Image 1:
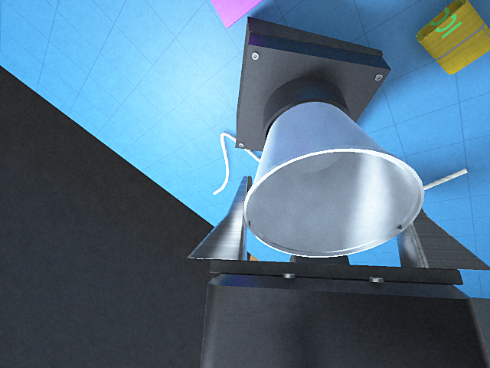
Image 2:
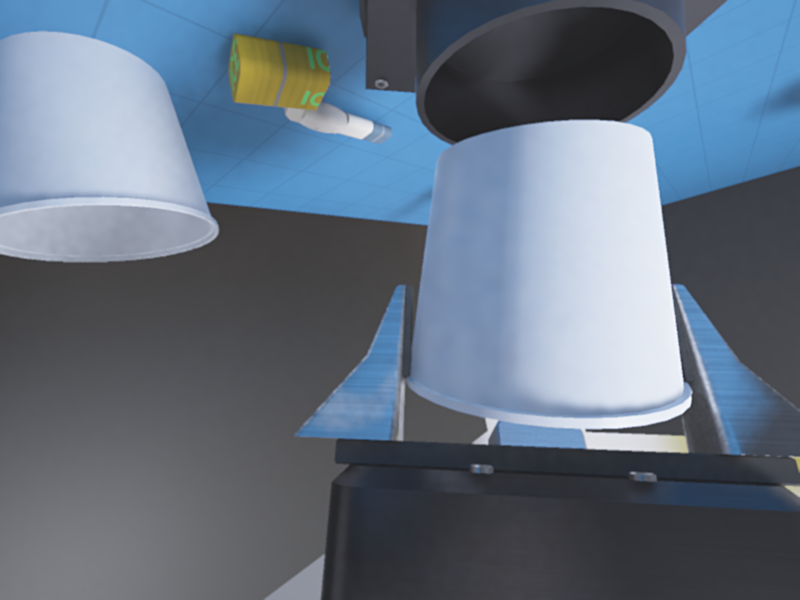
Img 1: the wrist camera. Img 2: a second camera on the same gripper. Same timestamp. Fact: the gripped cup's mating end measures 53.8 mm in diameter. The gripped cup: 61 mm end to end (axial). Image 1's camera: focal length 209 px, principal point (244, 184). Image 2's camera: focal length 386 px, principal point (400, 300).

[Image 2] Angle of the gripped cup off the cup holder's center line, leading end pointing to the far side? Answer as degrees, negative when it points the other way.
-9.0
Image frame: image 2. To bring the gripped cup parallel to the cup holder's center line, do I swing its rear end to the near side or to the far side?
near side
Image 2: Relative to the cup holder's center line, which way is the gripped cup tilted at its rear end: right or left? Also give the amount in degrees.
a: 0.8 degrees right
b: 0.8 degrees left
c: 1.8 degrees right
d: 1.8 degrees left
d
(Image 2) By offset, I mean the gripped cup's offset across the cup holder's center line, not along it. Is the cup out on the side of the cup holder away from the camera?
Yes
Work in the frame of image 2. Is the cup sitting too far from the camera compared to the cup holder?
Yes
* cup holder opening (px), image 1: (305, 138)
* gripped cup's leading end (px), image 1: (307, 142)
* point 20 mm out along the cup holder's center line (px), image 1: (309, 158)
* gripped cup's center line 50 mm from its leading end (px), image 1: (321, 198)
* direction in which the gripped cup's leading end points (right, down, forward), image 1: [0.09, -0.69, 0.72]
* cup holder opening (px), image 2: (536, 100)
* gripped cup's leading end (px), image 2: (535, 157)
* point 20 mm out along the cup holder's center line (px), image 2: (537, 174)
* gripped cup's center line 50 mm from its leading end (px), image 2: (532, 336)
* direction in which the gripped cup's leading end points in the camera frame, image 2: [-0.01, -1.00, -0.09]
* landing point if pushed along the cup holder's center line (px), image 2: (534, 114)
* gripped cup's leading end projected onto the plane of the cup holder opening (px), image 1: (305, 130)
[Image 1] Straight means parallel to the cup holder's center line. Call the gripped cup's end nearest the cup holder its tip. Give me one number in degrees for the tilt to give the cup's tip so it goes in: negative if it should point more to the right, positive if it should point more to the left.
-2.0°
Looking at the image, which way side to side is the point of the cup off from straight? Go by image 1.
Left
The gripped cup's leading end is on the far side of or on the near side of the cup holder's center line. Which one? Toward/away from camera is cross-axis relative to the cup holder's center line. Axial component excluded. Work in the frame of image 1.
near side
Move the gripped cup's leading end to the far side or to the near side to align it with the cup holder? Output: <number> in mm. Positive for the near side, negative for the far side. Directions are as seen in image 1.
-7.2
